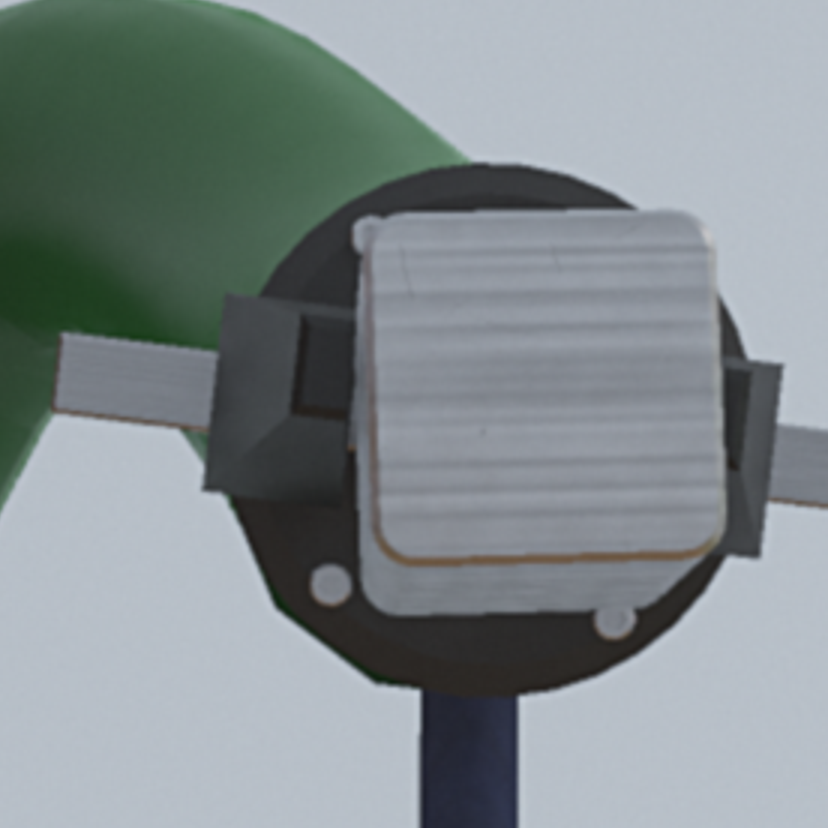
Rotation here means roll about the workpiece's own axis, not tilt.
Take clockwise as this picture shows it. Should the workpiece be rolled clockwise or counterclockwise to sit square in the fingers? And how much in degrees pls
Clockwise, 9 degrees
